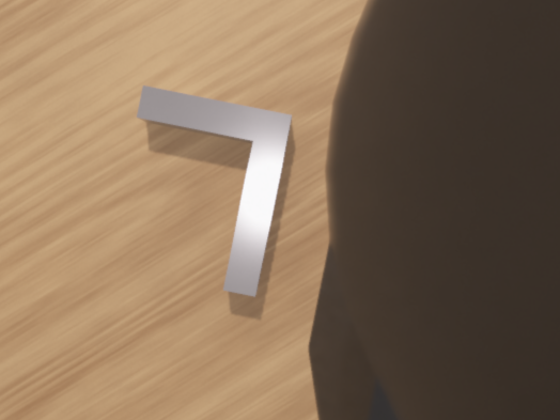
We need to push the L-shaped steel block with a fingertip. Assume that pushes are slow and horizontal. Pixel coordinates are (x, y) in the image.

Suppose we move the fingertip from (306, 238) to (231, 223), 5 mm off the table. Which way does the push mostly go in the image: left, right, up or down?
left

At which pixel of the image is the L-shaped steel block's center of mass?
(235, 168)

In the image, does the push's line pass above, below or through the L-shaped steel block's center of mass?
Below it

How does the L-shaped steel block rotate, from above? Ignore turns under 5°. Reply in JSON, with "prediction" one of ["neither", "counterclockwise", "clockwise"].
{"prediction": "clockwise"}
